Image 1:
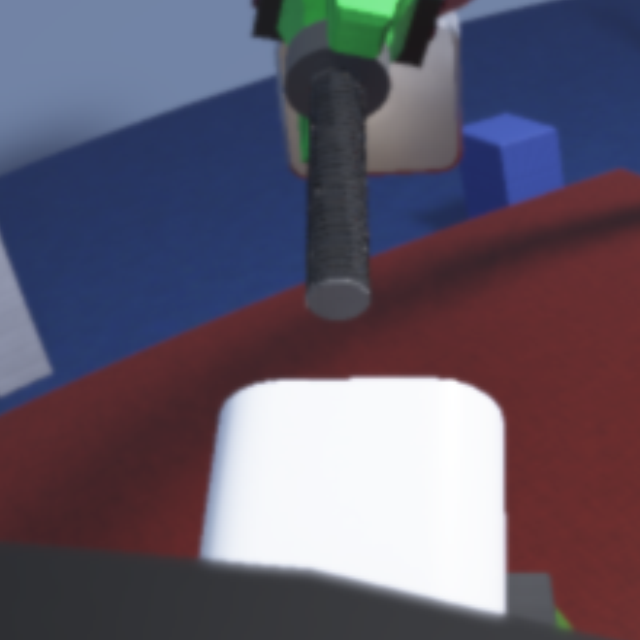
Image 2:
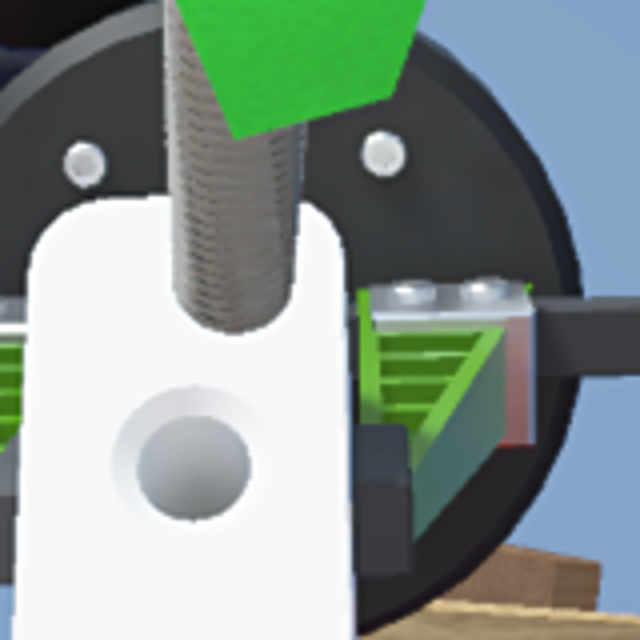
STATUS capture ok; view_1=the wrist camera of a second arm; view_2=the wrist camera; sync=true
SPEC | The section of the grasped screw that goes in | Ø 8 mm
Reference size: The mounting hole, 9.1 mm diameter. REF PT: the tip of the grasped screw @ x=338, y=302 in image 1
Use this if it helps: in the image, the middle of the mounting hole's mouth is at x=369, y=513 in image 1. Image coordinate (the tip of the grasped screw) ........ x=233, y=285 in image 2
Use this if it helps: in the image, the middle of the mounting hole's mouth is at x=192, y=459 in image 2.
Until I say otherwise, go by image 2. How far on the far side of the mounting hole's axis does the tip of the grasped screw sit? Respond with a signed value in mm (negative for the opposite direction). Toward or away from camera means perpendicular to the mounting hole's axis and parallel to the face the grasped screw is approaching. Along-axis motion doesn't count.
-1.2
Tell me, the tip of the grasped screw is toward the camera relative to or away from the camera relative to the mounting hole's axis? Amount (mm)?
Toward, 1.2 mm
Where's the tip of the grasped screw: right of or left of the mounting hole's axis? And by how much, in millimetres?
Right, 5.2 mm
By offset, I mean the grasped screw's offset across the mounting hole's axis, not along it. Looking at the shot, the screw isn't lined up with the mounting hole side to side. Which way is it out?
Right
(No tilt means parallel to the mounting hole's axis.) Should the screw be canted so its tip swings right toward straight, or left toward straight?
Right
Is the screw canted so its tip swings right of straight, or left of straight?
Left
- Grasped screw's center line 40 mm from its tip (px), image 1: x=337, y=84
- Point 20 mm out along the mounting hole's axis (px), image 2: x=164, y=346
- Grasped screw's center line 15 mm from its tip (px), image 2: x=236, y=149
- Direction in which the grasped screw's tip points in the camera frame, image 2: [-0.05, 0.44, 0.90]
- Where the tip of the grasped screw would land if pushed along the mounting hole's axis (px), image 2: x=261, y=460
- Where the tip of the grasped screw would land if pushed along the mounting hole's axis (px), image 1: x=318, y=514
